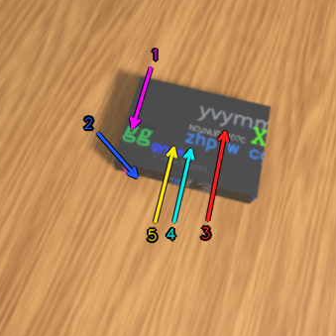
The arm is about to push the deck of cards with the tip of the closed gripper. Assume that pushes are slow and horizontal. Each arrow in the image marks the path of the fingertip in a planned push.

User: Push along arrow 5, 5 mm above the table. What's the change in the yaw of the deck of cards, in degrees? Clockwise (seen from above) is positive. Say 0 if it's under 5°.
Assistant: 8
